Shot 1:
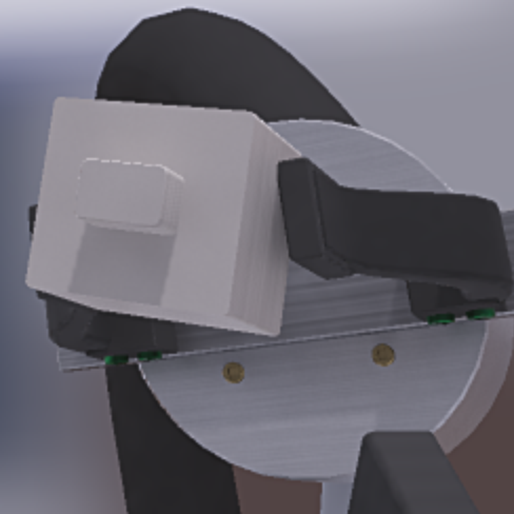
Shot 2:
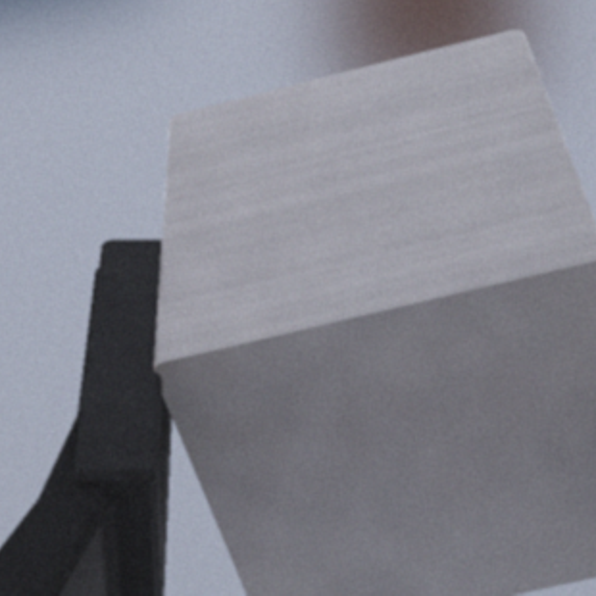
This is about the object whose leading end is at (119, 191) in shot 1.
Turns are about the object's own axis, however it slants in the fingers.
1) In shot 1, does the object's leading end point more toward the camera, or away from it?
Toward
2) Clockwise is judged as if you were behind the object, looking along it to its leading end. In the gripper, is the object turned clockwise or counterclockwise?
Counterclockwise
